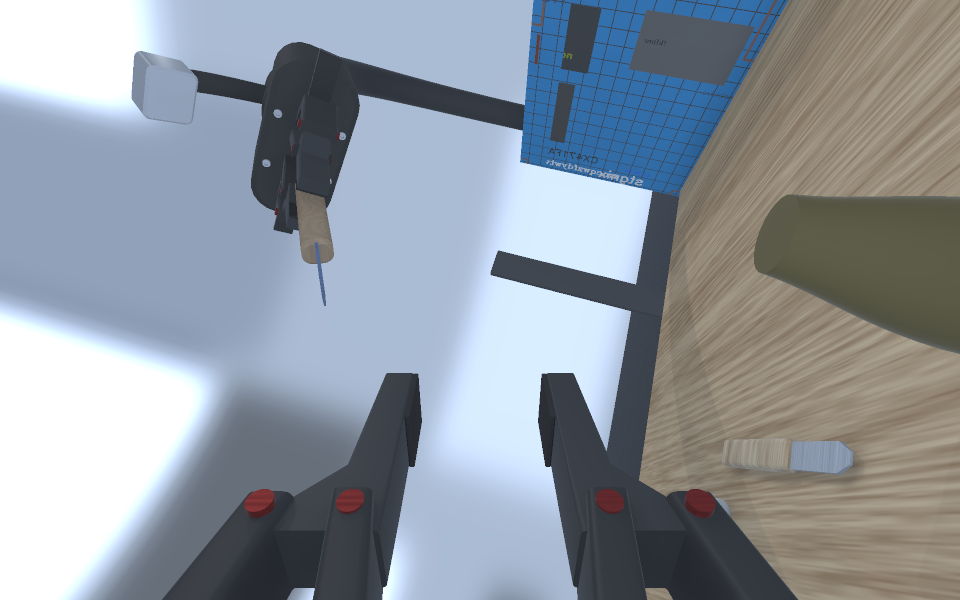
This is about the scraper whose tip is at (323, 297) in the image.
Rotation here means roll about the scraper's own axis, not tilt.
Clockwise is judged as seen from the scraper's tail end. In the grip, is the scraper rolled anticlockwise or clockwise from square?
Clockwise

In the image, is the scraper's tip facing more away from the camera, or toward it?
Toward

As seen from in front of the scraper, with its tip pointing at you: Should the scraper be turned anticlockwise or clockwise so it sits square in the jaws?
Clockwise

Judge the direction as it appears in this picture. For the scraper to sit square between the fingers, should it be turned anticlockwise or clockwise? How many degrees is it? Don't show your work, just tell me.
Clockwise, 21°
